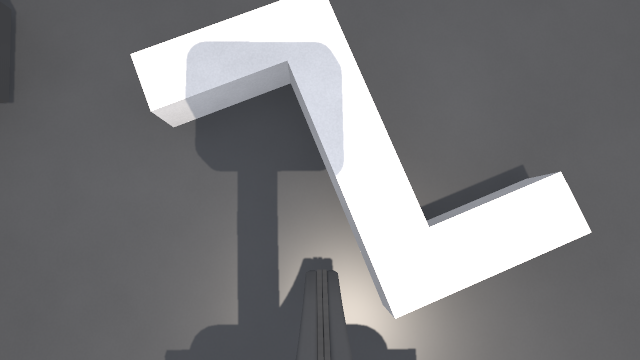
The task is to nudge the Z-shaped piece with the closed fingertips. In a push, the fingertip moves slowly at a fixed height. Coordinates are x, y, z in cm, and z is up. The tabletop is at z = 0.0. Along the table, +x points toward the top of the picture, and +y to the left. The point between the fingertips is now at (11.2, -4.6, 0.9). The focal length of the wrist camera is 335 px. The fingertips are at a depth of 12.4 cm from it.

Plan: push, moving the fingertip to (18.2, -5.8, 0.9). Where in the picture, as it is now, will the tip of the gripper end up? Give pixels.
(352, 94)

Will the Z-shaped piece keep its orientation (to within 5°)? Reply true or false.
true

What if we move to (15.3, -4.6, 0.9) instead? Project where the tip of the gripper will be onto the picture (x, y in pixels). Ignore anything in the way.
(321, 168)
